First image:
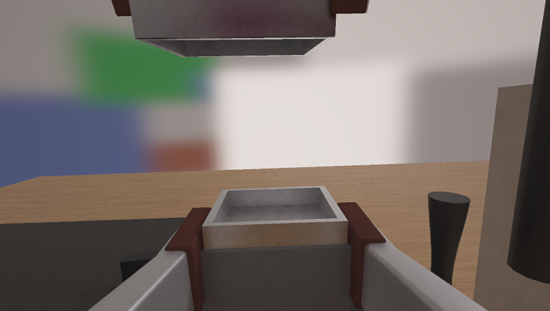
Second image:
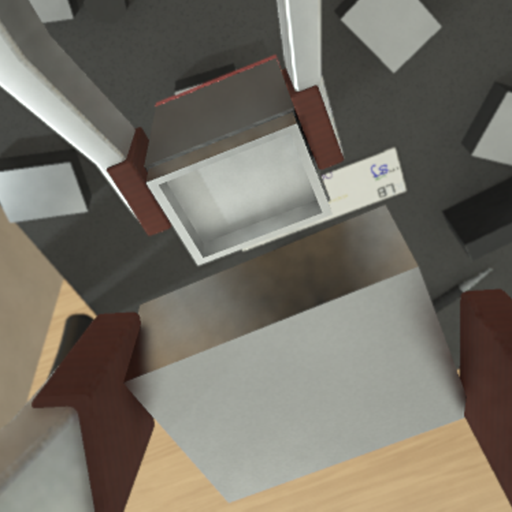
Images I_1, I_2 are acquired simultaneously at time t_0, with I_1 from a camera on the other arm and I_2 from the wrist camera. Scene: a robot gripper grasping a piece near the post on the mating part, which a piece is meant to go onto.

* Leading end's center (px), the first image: x=242, y=49
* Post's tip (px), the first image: x=274, y=202
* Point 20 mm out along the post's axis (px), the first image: x=272, y=154
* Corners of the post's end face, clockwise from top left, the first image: x=222, y=189, x=324, y=185, x=348, y=220, x=201, y=226
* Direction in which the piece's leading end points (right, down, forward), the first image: [0.02, 0.96, 0.27]
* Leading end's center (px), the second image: x=298, y=323
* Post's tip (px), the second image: x=243, y=199
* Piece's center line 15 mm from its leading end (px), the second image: x=307, y=377
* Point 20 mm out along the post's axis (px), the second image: x=248, y=237
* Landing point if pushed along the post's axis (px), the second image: x=270, y=185
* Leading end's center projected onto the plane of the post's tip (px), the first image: x=250, y=204
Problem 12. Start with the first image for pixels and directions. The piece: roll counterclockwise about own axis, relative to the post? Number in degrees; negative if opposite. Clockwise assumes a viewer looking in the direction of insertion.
2
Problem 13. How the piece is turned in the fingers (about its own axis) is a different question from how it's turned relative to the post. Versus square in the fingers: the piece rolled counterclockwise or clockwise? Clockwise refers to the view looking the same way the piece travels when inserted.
Counterclockwise
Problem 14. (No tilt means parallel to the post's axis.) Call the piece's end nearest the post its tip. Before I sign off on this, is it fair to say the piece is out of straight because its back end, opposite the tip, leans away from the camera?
No
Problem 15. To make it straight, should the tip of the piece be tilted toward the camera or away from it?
The tip should be tilted 4° toward the camera.
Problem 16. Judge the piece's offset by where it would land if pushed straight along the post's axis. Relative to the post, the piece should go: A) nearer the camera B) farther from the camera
B
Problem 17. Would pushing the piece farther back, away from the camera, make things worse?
No
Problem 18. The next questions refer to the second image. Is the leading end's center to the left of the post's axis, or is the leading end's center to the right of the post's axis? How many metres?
Right, 0.009 m
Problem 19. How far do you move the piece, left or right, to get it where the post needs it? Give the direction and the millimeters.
9 mm left
